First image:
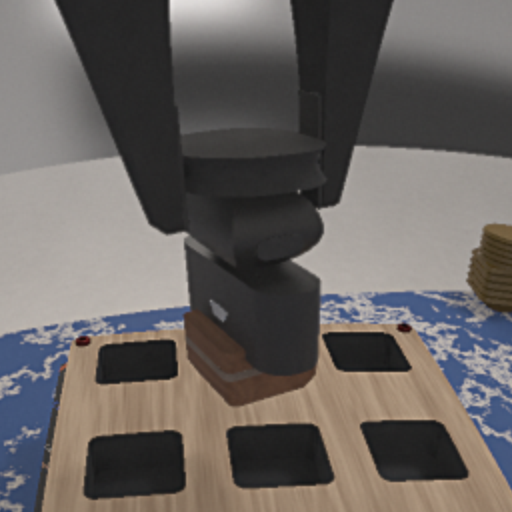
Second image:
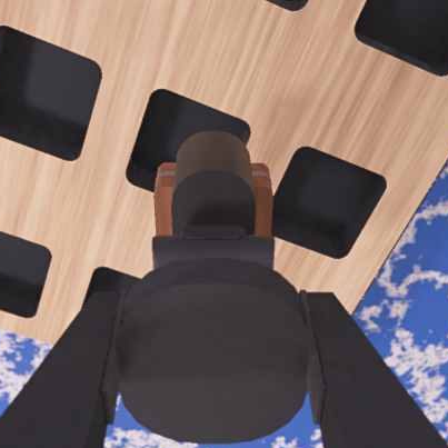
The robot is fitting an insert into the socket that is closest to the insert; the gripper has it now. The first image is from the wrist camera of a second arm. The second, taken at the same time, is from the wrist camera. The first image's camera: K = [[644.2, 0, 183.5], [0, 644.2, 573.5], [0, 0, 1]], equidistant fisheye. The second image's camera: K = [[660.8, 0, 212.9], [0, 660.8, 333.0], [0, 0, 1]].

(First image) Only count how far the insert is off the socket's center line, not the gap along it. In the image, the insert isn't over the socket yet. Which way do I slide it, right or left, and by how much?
Right, 9.7 mm

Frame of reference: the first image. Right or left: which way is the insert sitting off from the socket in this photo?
left

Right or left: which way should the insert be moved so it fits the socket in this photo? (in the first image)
right

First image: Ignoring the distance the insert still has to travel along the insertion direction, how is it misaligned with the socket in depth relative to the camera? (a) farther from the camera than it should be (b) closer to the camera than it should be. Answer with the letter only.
b

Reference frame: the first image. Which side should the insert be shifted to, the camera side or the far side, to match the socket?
The far side, 1.4 mm.

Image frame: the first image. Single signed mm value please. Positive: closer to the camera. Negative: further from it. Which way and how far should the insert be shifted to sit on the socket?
-1.4

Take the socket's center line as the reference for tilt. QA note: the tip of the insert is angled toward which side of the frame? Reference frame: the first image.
Right

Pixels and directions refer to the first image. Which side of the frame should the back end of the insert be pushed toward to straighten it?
Right

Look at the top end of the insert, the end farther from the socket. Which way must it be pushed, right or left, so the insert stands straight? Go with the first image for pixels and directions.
Right

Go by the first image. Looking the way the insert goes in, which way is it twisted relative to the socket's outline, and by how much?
Counterclockwise, 21°

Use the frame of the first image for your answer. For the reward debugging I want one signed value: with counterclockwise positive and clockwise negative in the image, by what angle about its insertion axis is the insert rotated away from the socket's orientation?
21°

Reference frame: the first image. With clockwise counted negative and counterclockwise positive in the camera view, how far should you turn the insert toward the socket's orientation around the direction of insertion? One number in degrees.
-21°
